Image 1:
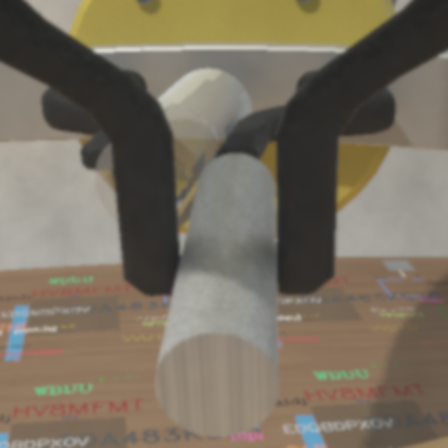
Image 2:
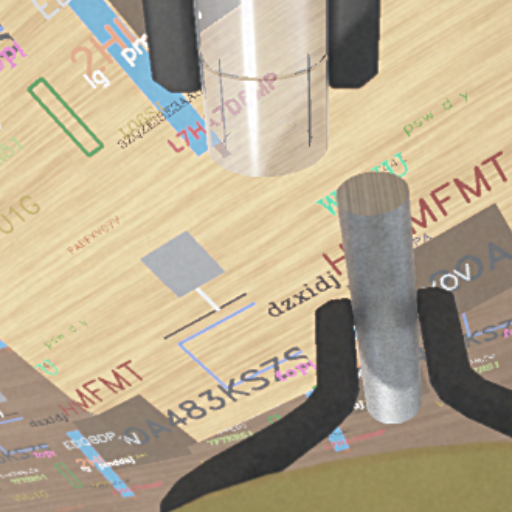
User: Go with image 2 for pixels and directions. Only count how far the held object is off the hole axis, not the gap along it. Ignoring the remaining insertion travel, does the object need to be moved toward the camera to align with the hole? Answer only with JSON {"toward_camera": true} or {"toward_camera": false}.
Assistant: {"toward_camera": false}
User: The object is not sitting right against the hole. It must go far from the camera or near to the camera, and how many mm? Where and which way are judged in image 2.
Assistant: Far from the camera, by 1.3 mm.
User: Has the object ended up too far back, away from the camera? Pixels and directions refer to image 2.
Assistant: No
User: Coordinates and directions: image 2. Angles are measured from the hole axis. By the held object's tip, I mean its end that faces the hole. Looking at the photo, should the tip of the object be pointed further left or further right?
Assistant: It should be pointed further right.
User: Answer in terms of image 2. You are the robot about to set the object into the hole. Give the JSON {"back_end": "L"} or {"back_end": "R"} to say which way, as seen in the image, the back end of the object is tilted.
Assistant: {"back_end": "R"}
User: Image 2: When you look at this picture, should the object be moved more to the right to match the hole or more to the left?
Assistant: left
